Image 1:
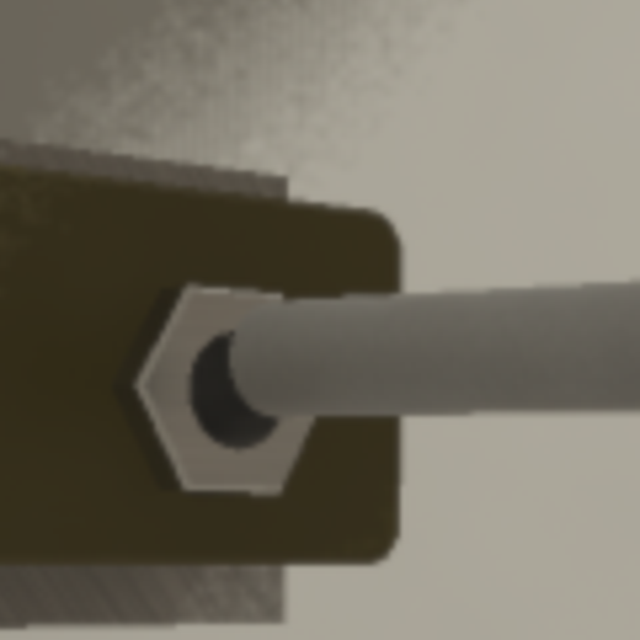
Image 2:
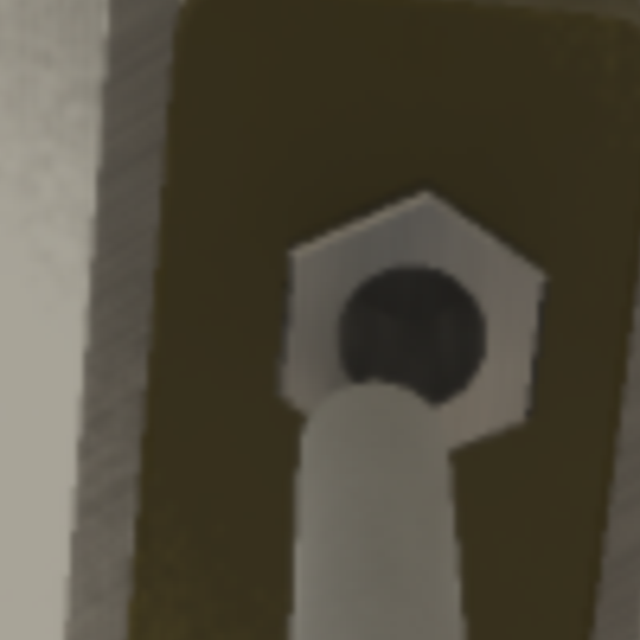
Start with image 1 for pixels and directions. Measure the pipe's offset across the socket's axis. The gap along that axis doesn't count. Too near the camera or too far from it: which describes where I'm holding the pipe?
Too near the camera.
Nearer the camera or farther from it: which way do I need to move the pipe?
Farther from it.
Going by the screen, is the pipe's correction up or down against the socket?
The correction is down on the screen.
